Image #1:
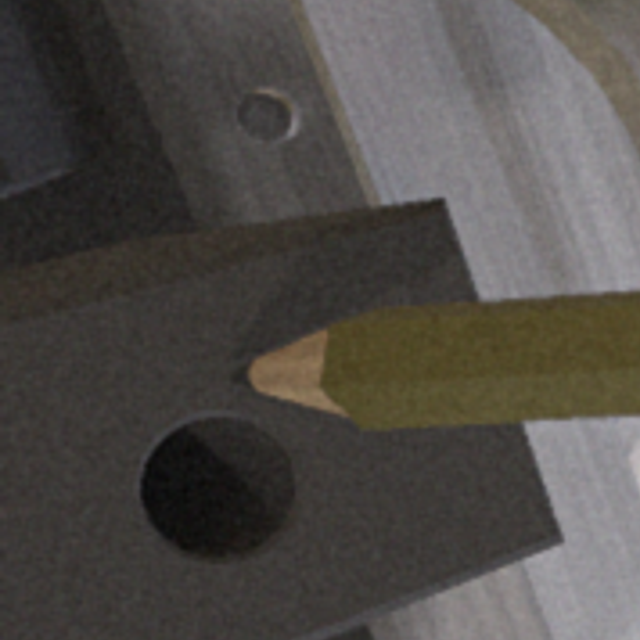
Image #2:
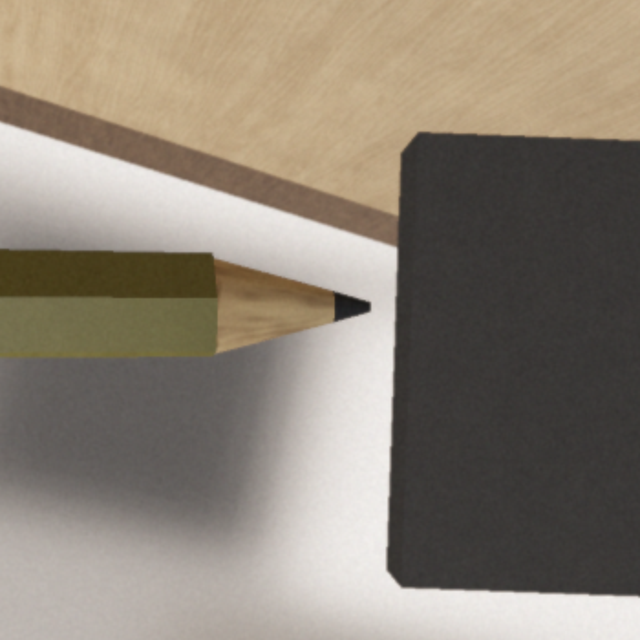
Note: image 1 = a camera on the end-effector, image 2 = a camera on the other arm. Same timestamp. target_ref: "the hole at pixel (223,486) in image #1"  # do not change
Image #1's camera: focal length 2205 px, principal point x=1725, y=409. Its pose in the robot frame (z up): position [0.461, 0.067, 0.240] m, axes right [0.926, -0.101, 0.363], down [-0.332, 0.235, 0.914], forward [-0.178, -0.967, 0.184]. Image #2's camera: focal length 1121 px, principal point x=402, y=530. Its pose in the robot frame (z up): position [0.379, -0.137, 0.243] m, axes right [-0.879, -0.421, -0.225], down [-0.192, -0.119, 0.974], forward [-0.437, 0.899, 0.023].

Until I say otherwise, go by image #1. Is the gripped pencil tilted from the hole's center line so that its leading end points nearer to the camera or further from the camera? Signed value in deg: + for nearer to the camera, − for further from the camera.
14.8

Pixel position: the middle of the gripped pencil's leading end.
x=233, y=376

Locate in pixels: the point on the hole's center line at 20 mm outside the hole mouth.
x=386, y=485

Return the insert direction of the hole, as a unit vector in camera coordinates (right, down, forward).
[-0.85, 0.02, 0.53]

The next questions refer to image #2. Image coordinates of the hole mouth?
x=393, y=401

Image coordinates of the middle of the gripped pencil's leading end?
x=370, y=307

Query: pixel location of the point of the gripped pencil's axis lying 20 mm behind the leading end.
x=88, y=305

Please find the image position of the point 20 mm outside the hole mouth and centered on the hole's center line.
x=129, y=391

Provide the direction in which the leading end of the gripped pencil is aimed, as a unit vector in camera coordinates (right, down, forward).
[0.97, -0.04, 0.25]

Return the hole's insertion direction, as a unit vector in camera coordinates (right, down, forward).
[1.00, 0.04, 0.00]

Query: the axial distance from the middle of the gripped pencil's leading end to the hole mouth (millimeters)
2 mm

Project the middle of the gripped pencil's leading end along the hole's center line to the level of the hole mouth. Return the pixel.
x=397, y=308

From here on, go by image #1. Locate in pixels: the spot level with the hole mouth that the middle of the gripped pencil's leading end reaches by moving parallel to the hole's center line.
x=218, y=377

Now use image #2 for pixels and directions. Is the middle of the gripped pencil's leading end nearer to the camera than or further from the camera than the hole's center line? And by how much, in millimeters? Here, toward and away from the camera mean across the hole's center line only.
Nearer, 1 mm
